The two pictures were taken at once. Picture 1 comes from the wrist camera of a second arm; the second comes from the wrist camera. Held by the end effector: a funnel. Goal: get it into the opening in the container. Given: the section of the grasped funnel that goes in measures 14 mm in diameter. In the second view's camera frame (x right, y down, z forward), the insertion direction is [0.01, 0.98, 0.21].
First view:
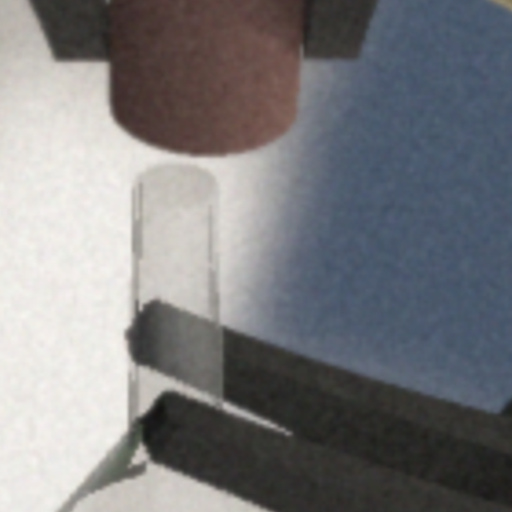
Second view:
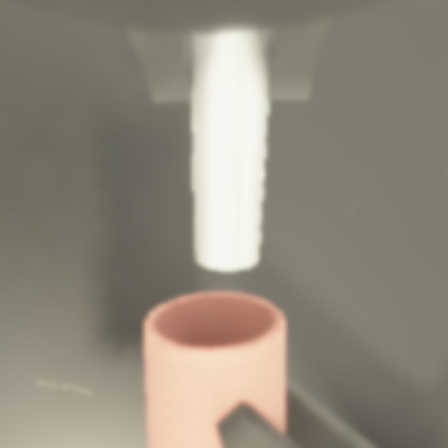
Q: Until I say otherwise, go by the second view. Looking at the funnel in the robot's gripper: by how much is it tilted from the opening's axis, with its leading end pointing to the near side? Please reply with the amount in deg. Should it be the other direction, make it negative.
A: -1
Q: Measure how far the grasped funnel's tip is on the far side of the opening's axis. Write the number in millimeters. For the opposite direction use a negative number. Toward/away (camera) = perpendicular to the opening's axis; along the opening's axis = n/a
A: 3.8
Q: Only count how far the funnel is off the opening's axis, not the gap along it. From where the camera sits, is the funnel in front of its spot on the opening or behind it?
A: behind
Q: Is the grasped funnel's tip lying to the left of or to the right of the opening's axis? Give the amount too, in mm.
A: right, 2.5 mm
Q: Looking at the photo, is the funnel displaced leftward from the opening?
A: No
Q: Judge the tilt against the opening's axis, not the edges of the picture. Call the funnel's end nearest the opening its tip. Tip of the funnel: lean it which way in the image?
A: Right
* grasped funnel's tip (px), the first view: (174, 183)
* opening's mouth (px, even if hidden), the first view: (203, 107)
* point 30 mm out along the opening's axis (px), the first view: (196, 288)
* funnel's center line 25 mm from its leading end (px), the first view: (175, 334)
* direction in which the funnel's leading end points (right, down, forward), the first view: [0.02, -0.89, -0.45]
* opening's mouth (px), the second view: (214, 320)
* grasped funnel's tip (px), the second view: (226, 257)
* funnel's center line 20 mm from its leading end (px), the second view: (229, 151)
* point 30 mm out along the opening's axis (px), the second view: (210, 158)
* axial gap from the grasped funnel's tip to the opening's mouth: 10.3 mm
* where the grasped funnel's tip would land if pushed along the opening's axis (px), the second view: (227, 310)
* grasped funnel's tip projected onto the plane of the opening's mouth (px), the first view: (176, 118)
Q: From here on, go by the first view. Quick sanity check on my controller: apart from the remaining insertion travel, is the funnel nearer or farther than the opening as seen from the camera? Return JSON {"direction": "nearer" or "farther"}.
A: {"direction": "nearer"}
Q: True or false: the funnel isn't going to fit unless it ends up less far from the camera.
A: False
